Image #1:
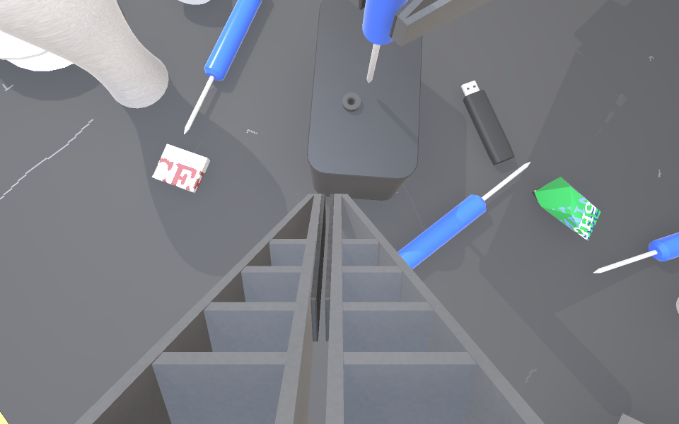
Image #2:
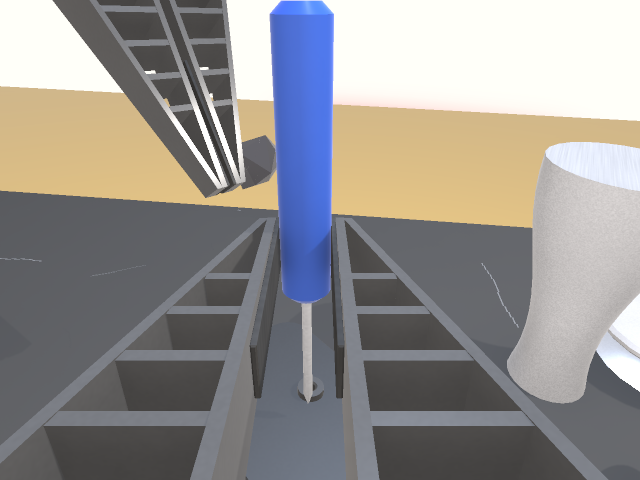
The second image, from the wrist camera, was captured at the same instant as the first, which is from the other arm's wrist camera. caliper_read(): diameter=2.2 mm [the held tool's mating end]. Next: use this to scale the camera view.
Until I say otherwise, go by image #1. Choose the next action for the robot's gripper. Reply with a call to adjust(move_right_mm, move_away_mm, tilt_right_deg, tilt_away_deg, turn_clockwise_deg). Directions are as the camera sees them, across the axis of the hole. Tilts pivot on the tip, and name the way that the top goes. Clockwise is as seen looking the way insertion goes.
adjust(-5.5, -7.0, 0, 3, 0)
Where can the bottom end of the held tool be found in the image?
(368, 82)
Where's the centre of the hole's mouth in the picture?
(351, 101)
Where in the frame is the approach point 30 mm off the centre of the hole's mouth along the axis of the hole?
(356, 58)
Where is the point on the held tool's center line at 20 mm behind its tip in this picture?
(374, 55)
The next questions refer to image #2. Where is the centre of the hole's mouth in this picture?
(310, 386)
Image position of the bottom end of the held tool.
(308, 402)
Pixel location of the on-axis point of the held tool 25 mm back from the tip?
(306, 326)
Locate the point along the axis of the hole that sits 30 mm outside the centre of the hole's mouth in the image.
(313, 300)
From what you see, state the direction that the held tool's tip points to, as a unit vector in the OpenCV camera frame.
[0.00, 0.89, 0.46]
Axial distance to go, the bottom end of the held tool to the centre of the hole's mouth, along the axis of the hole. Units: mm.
3.6 mm
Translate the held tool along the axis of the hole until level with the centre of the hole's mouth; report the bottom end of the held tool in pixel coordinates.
(307, 412)
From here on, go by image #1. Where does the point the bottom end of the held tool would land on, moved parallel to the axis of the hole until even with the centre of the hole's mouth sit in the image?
(367, 87)
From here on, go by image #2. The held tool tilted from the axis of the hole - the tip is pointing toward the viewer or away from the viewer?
toward
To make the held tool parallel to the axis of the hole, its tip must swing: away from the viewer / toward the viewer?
away
